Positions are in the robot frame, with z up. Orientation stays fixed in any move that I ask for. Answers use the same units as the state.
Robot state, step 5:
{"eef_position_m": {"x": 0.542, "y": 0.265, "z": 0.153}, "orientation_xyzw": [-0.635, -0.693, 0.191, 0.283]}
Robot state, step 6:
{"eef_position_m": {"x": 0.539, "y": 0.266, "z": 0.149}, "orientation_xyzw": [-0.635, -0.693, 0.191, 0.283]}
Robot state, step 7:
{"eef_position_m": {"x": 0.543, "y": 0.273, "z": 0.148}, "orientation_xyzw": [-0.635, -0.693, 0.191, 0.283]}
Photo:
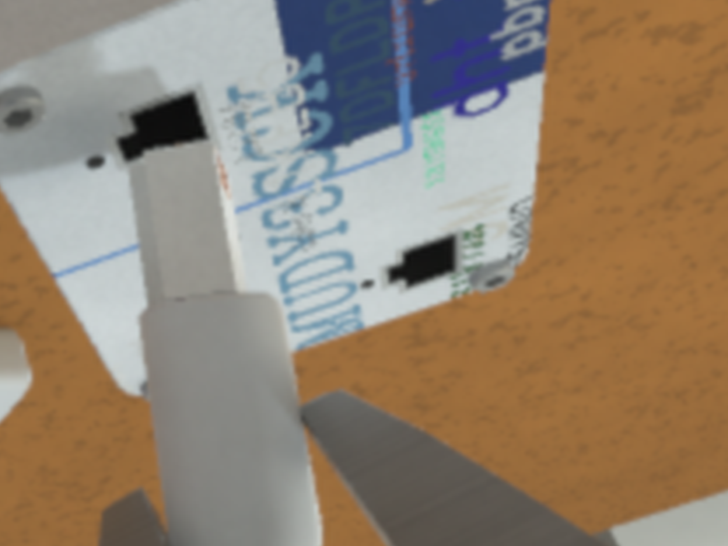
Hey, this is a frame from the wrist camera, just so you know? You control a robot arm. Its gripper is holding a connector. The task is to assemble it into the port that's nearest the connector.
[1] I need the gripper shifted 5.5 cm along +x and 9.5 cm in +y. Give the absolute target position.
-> {"x": 0.598, "y": 0.368, "z": 0.148}
